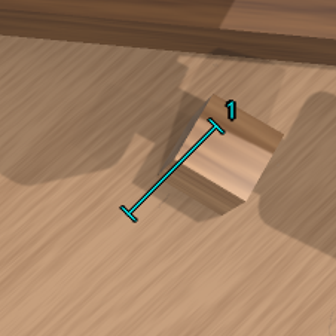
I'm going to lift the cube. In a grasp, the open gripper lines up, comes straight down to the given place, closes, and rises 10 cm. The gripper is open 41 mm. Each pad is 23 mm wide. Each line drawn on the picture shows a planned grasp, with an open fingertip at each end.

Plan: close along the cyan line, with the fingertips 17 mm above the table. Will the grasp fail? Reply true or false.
true
